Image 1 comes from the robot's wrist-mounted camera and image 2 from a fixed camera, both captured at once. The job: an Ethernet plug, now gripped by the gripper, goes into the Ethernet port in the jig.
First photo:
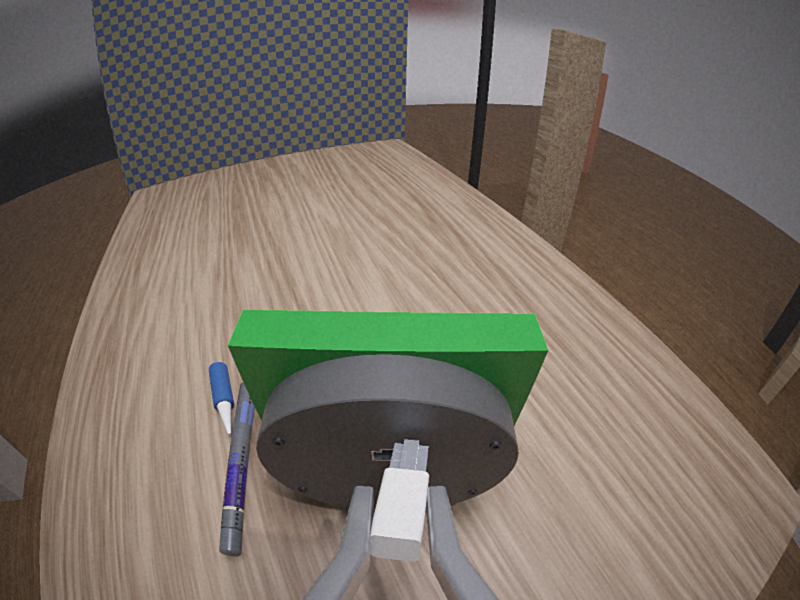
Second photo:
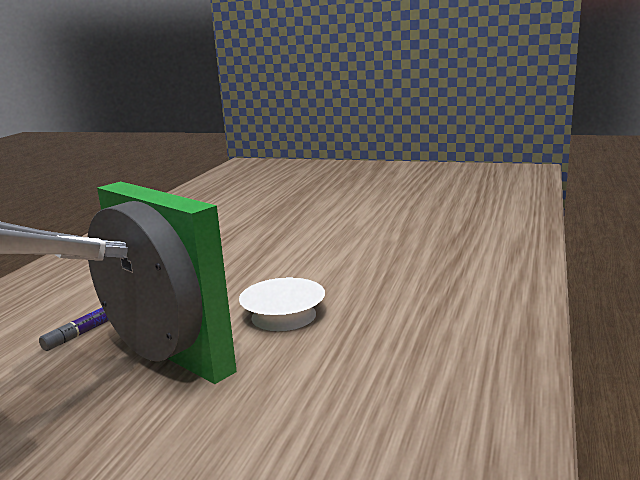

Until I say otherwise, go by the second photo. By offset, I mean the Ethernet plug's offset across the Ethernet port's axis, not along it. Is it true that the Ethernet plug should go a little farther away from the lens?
Yes
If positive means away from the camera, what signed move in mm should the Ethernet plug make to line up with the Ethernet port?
+12.2 mm
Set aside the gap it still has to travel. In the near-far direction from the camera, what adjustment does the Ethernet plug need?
Move it farther from the camera.
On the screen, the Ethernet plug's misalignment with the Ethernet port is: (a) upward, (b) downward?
(a) upward
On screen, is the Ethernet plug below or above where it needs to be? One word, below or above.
above
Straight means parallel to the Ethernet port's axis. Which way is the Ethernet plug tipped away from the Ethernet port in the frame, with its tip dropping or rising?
dropping
